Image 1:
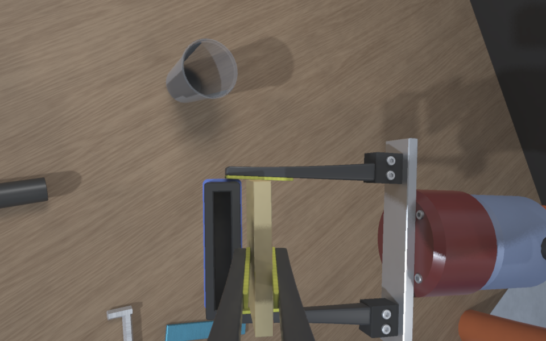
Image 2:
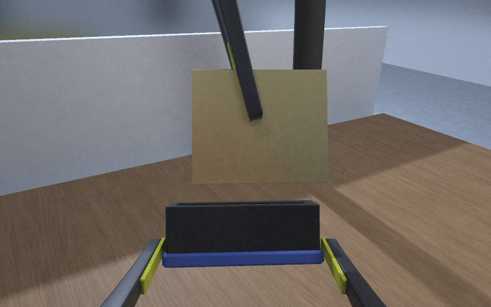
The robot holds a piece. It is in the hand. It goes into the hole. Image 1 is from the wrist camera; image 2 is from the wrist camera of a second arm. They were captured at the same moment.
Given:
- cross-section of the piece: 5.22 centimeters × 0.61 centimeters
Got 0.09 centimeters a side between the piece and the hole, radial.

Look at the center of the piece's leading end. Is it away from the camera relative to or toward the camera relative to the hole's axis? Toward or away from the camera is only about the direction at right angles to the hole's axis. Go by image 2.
Toward

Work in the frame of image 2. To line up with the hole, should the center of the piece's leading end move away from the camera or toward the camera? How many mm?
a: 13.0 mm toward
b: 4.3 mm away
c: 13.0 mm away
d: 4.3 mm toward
c

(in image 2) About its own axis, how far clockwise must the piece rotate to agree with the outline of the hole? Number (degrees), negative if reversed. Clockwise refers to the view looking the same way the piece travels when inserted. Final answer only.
0

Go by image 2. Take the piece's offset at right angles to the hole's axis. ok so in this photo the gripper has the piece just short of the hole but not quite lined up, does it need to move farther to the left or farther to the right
farther to the left

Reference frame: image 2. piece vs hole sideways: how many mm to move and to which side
7.4 mm, left

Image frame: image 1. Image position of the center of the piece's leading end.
(253, 239)

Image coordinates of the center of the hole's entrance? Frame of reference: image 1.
(223, 250)

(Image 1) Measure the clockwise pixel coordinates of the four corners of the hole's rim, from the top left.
(213, 192), (230, 191), (232, 309), (215, 310)

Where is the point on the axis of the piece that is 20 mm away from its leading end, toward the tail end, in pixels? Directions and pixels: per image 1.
(257, 246)

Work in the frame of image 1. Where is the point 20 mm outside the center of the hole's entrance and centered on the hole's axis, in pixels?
(223, 259)

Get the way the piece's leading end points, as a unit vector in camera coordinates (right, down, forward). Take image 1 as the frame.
[-0.11, 0.02, 0.99]

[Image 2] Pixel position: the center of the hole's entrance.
(242, 203)

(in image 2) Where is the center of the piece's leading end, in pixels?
(260, 182)

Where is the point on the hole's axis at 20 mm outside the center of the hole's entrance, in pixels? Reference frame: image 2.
(241, 156)

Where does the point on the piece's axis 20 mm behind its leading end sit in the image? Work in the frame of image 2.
(259, 131)

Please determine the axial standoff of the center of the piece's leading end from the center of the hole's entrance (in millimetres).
9.3

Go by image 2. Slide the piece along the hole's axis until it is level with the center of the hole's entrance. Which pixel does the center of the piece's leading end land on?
(260, 206)

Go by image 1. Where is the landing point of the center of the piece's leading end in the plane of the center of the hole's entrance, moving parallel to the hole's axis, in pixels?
(252, 235)
